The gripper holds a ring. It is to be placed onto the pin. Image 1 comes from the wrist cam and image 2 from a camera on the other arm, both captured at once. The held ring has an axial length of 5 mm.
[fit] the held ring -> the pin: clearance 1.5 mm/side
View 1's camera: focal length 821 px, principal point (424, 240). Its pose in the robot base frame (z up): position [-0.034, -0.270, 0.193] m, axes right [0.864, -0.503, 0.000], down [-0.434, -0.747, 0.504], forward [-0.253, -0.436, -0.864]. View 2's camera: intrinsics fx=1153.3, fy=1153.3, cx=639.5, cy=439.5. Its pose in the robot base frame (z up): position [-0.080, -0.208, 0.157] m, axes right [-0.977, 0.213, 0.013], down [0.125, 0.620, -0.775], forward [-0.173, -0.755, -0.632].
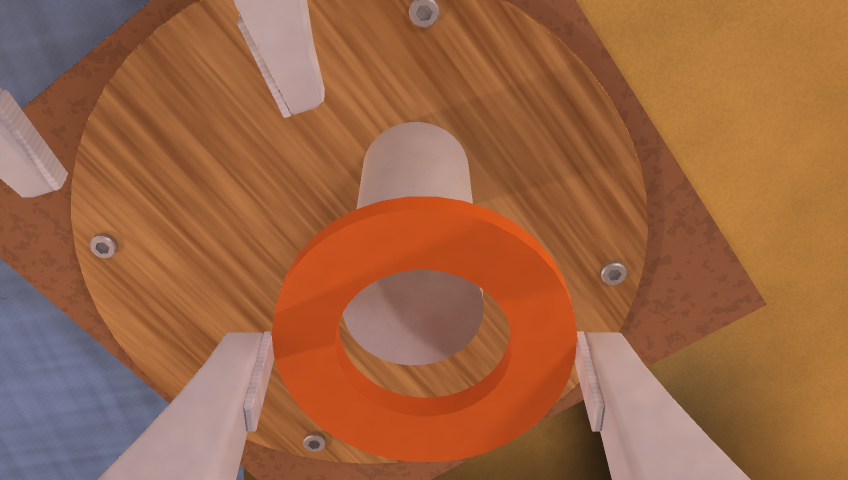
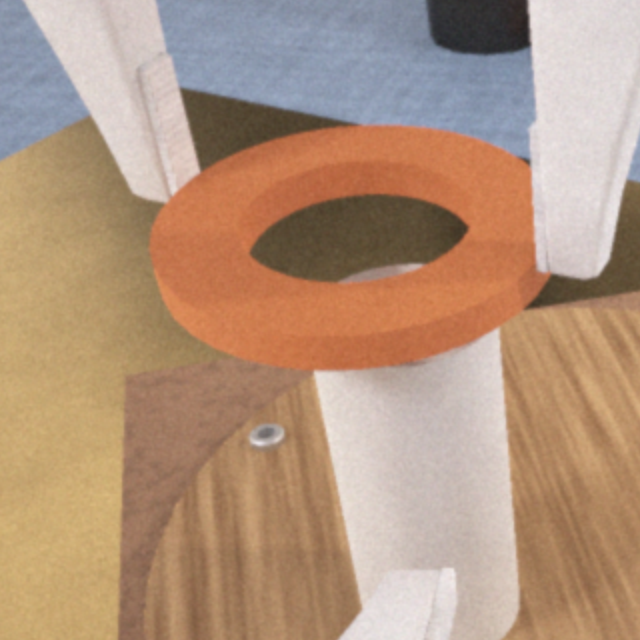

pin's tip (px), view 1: (413, 309)
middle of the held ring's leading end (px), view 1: (424, 329)
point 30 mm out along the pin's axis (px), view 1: (410, 428)
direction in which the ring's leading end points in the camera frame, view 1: [0.03, -0.46, 0.89]
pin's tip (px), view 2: (401, 312)
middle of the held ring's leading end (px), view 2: (363, 251)
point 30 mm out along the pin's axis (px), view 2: (371, 95)
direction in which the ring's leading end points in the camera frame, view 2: [-0.02, 0.74, 0.67]
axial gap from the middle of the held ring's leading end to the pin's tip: 10.9 mm
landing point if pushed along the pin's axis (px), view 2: (374, 324)
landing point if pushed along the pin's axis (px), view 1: (424, 292)
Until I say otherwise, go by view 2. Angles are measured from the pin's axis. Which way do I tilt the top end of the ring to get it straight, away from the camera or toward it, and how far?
Away from the camera, 3 degrees
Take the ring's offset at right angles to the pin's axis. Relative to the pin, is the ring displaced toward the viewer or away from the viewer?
Toward the viewer
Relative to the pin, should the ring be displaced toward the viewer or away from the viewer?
Away from the viewer
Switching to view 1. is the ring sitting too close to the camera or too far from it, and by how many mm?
too close to the camera, 3.8 mm
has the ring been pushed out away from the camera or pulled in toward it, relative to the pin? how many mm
pulled in toward the camera, 3.8 mm
